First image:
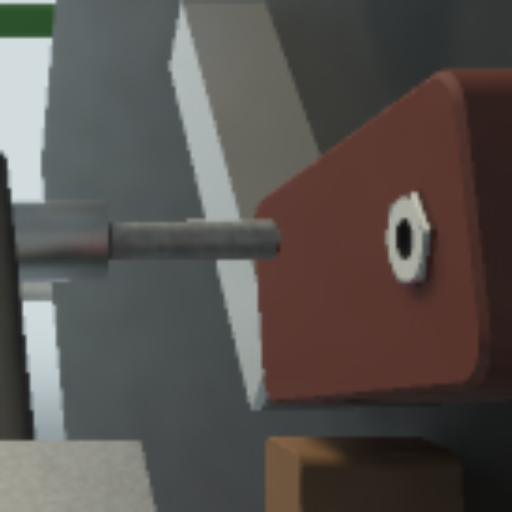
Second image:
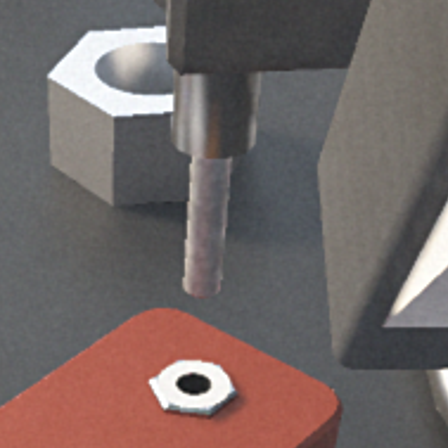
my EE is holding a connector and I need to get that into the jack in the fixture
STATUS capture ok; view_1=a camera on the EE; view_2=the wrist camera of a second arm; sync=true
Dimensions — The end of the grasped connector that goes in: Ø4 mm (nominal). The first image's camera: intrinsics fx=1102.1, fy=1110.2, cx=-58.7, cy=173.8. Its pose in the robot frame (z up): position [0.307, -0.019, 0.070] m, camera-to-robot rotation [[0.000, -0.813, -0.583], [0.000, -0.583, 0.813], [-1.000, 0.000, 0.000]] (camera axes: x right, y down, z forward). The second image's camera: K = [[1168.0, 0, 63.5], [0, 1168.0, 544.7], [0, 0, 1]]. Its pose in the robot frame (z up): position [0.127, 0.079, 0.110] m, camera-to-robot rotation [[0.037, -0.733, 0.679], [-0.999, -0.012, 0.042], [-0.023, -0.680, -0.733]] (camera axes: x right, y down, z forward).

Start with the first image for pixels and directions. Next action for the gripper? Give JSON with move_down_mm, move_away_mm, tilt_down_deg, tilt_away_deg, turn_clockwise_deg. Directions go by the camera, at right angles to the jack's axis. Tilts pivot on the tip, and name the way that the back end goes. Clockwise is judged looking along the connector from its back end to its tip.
{"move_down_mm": -0.1, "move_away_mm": 0.0, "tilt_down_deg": 0, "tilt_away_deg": 0, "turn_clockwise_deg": 0}
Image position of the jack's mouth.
(404, 239)
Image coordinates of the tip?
(277, 240)
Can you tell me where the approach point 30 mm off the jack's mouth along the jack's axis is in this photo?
(114, 239)
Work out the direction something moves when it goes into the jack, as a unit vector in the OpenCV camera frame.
[1.00, 0.00, 0.00]
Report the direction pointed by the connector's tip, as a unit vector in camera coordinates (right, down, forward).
[1.00, 0.00, 0.00]
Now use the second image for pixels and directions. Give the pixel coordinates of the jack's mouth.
(193, 384)
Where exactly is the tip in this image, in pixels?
(201, 290)
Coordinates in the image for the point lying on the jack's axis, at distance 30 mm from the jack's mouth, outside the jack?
(211, 148)
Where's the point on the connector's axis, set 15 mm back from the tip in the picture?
(211, 165)
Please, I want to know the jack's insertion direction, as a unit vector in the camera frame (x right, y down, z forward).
[0.02, 0.68, 0.73]
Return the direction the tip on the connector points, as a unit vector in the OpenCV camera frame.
[0.02, 0.68, 0.74]
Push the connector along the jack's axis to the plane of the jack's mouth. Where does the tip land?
(194, 384)
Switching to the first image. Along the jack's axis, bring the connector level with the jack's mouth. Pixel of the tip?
(404, 240)
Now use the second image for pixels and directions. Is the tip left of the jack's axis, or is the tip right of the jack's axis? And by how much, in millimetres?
0.1 mm right
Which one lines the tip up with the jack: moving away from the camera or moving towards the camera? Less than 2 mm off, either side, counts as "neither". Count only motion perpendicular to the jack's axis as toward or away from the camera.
neither
